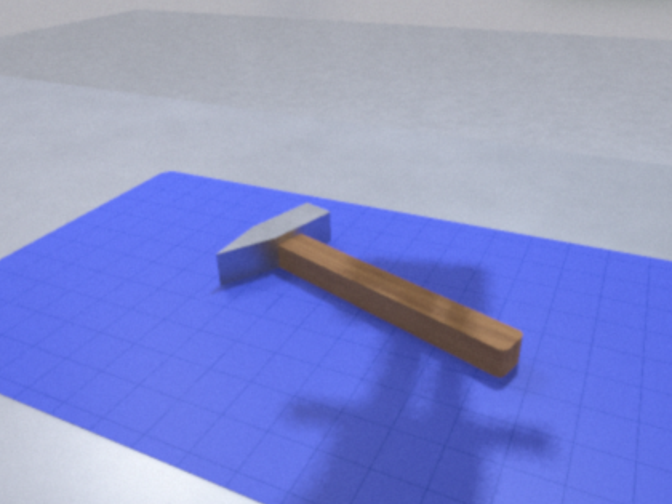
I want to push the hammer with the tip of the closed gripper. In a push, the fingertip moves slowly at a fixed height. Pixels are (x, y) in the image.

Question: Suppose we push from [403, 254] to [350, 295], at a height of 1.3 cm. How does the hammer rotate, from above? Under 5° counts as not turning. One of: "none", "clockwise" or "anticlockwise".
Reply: clockwise
